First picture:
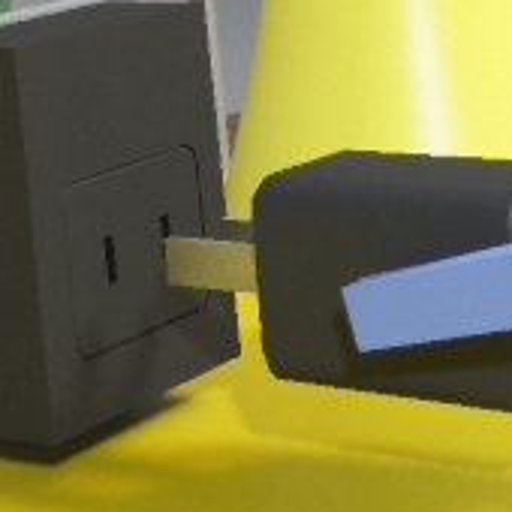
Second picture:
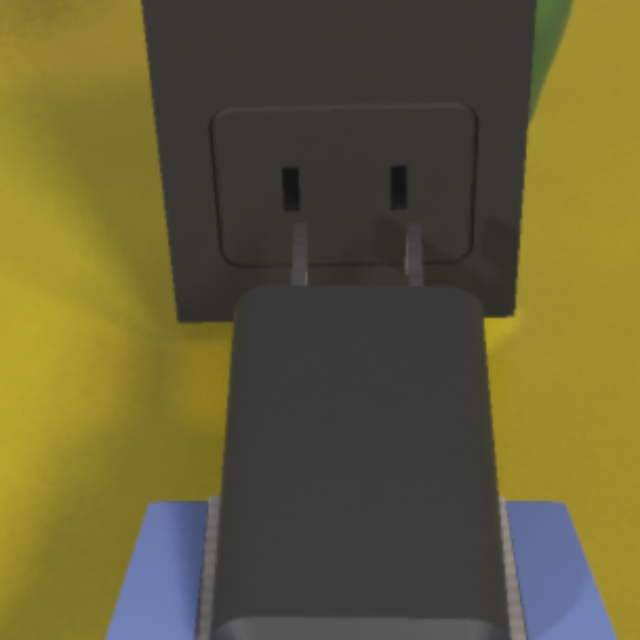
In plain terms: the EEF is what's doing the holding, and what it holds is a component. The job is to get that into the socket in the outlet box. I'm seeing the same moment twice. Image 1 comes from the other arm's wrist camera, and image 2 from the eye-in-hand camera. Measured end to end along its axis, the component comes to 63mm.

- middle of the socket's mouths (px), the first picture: (139, 248)
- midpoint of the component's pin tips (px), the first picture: (196, 249)
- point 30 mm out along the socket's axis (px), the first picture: (307, 261)
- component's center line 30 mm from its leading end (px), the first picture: (369, 266)
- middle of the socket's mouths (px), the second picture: (344, 189)
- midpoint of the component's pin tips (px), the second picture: (356, 242)
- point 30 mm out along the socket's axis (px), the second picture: (347, 373)
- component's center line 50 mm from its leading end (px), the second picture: (358, 615)
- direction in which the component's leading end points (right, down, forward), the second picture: [0.01, -0.66, 0.75]
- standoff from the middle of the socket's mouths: 10 mm
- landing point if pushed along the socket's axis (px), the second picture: (355, 188)
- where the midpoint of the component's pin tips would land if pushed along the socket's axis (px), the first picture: (144, 245)

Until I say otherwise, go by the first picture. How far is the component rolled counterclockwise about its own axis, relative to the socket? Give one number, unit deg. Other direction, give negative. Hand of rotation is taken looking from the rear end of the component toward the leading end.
-1

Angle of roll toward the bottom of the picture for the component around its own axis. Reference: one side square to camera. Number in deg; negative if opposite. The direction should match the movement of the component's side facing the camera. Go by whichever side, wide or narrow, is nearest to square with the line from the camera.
+16

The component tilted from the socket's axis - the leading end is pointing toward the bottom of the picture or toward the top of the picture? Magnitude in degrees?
up, 1°

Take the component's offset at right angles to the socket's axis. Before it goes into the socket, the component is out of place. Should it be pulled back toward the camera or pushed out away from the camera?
Pulled back
